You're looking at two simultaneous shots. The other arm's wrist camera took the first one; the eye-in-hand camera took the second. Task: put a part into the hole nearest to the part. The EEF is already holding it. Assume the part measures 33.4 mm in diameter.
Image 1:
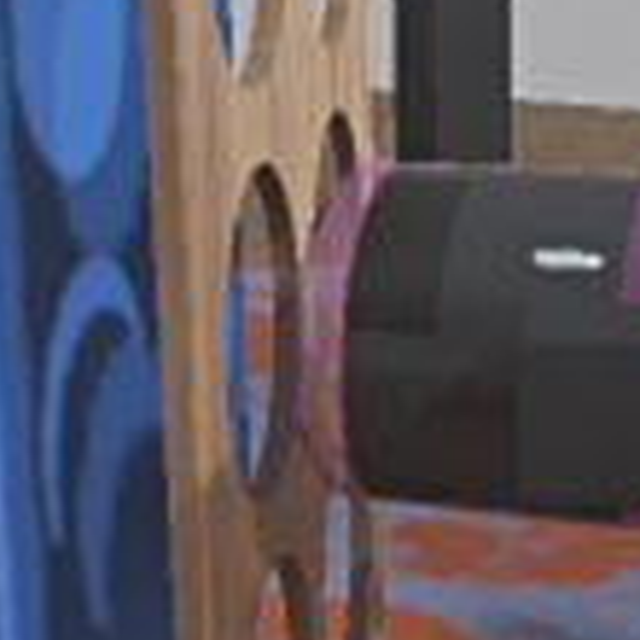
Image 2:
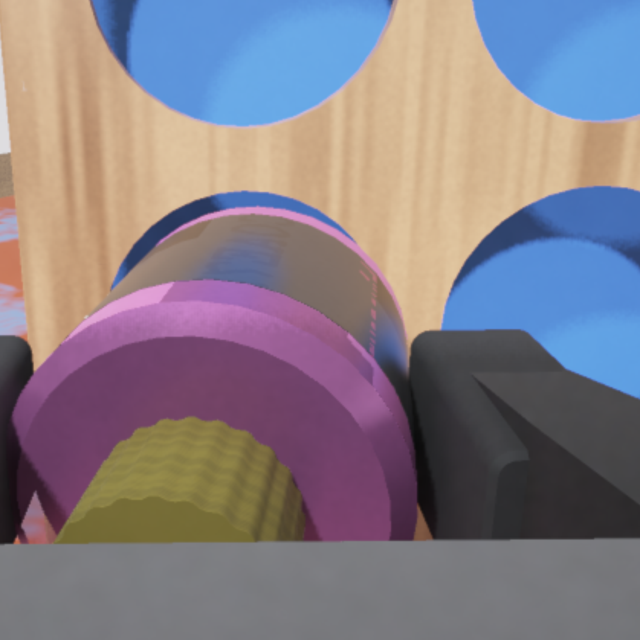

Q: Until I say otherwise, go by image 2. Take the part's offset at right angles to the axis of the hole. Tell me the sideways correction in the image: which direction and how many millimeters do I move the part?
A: Left, 2 mm
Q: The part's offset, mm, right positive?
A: 2 mm
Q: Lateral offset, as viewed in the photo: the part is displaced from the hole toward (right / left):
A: Right
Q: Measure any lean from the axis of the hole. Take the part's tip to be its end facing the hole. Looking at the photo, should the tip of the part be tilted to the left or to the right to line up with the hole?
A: To the left.
